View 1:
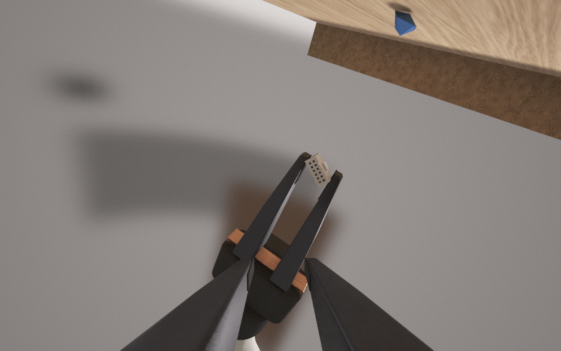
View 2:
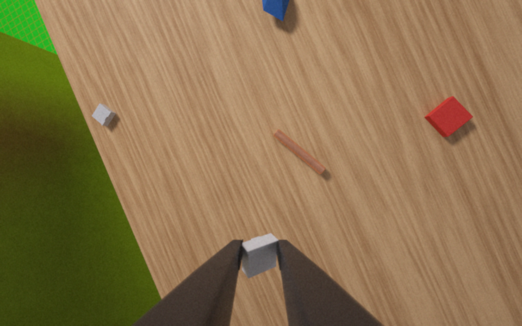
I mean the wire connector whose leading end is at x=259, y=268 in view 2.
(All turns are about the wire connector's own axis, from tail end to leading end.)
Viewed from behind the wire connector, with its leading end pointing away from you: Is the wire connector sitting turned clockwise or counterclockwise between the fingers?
Counterclockwise
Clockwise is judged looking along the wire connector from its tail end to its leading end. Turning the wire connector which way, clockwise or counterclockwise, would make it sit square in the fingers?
Clockwise
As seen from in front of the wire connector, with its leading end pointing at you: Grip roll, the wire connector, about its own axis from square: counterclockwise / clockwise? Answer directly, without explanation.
Clockwise
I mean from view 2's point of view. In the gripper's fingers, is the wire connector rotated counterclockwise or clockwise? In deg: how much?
Counterclockwise, 31 degrees
